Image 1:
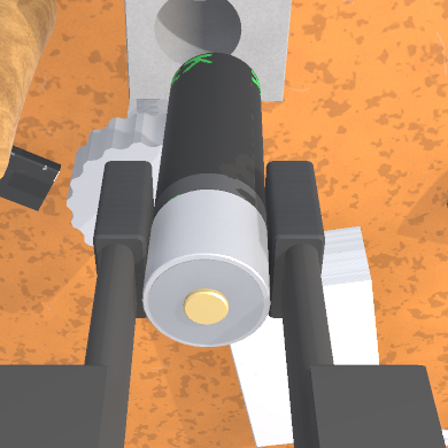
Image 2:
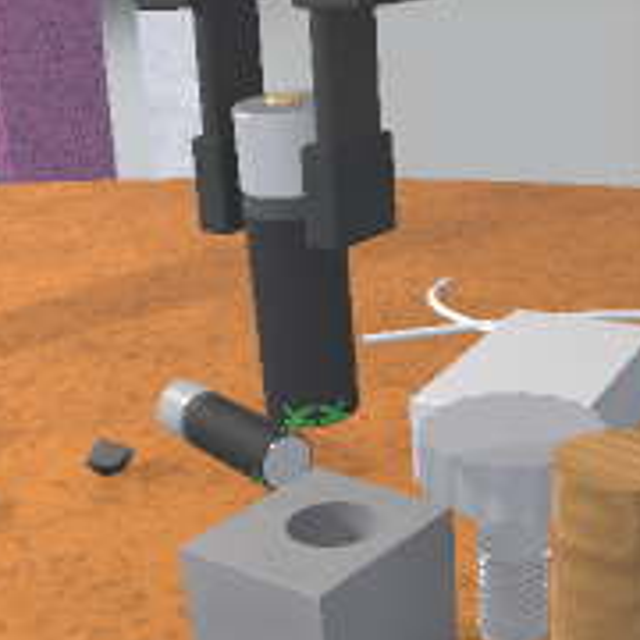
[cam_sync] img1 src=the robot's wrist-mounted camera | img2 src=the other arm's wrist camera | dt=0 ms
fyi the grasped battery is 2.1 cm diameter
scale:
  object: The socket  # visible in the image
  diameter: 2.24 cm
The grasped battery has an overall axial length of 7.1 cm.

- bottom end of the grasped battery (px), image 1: (215, 92)
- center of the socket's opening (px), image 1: (197, 30)
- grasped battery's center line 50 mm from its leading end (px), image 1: (209, 227)
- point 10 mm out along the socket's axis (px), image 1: (197, 49)
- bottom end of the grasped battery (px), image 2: (312, 407)
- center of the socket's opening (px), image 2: (333, 523)
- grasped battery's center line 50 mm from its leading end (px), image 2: (292, 194)
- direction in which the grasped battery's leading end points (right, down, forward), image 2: [0.04, 0.81, 0.58]
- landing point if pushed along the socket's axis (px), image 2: (321, 517)
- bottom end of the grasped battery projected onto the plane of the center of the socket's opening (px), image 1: (214, 33)
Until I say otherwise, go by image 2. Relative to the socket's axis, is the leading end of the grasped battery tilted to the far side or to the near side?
far side
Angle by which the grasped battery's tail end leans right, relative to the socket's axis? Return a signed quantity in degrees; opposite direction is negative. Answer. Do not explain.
-1
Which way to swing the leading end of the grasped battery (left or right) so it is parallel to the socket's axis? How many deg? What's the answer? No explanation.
left, 1°
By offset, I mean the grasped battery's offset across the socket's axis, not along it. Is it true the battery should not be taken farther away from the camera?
Yes
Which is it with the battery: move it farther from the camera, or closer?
Move it closer to the camera, 3.6 mm.
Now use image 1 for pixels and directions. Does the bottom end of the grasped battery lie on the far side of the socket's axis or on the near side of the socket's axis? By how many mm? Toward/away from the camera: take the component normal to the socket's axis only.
far side, 0.9 mm
